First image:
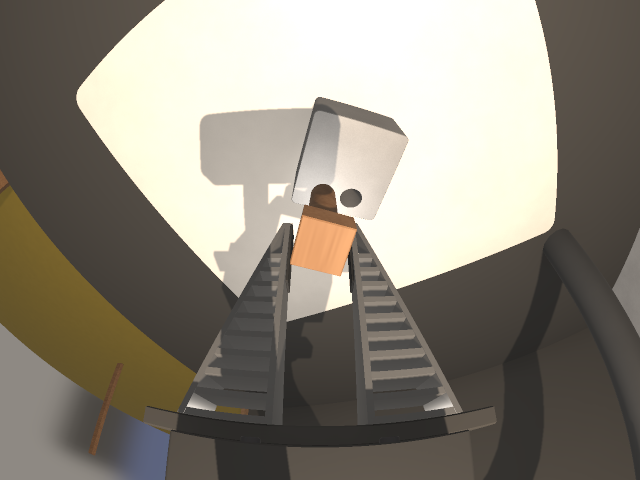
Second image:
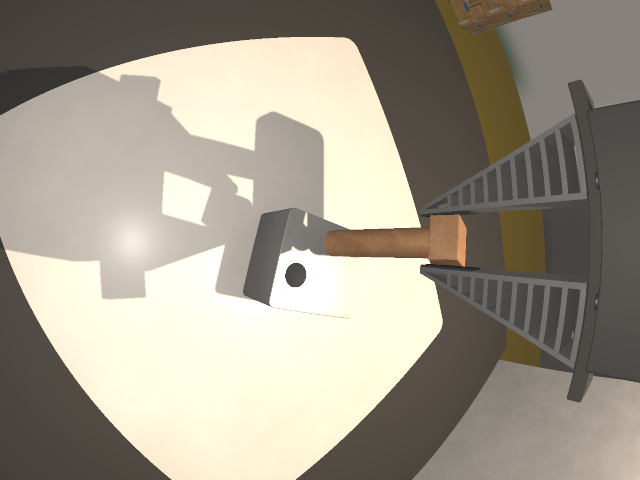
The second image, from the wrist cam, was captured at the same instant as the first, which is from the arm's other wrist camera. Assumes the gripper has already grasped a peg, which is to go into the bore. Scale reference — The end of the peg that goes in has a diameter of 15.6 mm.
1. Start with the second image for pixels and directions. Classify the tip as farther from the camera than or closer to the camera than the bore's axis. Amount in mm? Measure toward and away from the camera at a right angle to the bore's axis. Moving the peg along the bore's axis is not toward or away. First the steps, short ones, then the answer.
The second image: tip at (332, 243), bore at (295, 275)
The first image: tip at (322, 195), bore at (351, 198)
Let g be the gap along the axis, d the offset away from the second image's camera, and s the offset downward in the second image
s ≈ -21.5 mm
In the second image it looks 17.9 mm out along the axis: 0.54 g + 0.84 d + 0.09 s = 17.9
In the first image it looks -4.4 mm out along the axis: 0.53 g - 0.81 d + 0.25 s = -4.4
Solving: g = 19.1 mm, d = 11.3 mm
Answer: farther, 11.3 mm
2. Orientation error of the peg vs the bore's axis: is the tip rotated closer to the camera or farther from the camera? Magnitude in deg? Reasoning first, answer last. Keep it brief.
If it were straight, the peg would be seen about 39° from end-on
It's seen about 55° from end-on
Its back end leans 55 - 39 = 16° farther from the camera, so its tip points closer to the camera
Answer: closer, 16 degrees
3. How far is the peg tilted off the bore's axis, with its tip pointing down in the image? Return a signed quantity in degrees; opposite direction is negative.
2
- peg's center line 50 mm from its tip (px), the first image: (322, 223)
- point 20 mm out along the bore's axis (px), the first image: (353, 214)
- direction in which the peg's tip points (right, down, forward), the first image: [0.01, -0.40, 0.92]
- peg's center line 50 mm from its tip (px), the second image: (411, 242)
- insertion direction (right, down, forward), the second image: [-0.60, 0.00, 0.80]
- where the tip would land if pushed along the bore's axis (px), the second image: (313, 243)
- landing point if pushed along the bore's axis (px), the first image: (322, 181)
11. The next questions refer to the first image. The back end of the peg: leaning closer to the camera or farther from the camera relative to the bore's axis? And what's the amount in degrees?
closer, 16 degrees
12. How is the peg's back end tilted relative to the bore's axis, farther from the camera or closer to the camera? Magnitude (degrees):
closer, 16 degrees
